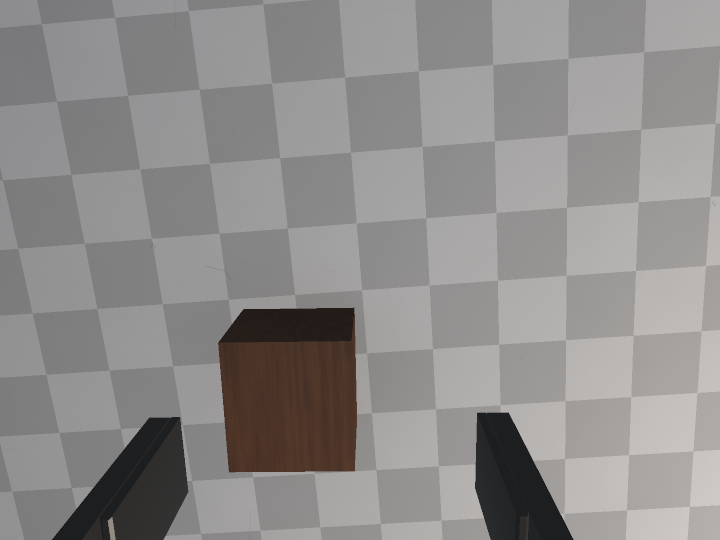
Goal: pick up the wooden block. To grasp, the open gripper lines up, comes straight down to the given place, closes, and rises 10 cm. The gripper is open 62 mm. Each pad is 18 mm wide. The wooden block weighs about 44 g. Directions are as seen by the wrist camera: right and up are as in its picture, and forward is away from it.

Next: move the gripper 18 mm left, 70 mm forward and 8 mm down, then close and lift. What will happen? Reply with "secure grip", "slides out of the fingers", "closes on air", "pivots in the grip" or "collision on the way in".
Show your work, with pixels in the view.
Open fingertips: (197, 409) and (378, 407)
Their height above the table: 31 mm
Way in: clear.
The fingers overlap it by 5 mm from their tips.
Width at the pads: 42 mm
Once gripped, the pads press on it head-on.
Weight: about 44 g
Center of mass: (295, 385), 2 mm horizontally from the middle of where it's gripped
The pads can hold that.
Answer: secure grip

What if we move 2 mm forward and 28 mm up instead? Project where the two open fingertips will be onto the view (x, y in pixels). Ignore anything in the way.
(187, 320) and (473, 315)

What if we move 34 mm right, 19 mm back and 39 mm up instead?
(338, 274) and (687, 267)

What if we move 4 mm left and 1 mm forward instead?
(167, 452) and (455, 449)
